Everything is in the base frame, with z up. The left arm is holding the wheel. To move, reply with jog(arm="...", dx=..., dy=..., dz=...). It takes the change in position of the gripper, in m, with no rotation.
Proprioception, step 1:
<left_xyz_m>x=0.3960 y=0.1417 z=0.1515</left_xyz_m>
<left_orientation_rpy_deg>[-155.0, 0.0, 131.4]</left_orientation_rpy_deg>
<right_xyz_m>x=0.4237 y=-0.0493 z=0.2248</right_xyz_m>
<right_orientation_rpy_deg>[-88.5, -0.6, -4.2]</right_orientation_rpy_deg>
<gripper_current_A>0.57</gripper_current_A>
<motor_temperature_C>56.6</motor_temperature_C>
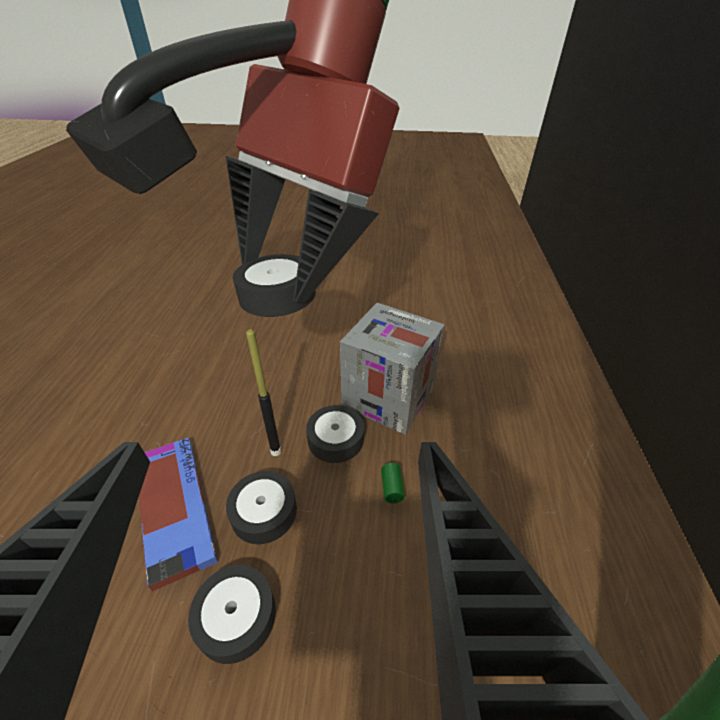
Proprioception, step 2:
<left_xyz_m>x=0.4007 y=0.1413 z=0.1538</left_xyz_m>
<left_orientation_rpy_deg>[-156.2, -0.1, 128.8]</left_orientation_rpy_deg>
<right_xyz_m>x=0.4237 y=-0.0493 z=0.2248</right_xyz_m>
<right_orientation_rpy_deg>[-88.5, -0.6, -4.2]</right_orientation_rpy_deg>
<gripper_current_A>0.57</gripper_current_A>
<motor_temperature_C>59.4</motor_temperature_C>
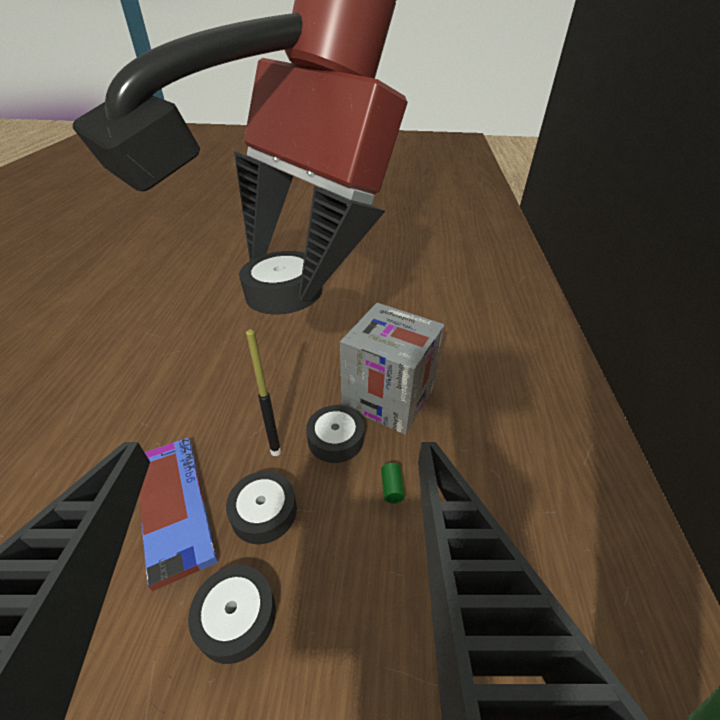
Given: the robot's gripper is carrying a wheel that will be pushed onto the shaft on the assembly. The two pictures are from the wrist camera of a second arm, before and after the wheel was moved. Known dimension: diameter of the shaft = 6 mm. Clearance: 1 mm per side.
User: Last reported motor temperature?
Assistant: 59.4 C
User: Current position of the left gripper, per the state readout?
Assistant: x=0.4007 y=0.1413 z=0.1538
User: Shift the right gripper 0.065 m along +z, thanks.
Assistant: jog(arm="right", dx=0.0000, dy=0.0000, dz=0.0650)
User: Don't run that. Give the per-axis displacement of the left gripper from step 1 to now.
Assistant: x=0.0047 y=-0.0004 z=0.0023
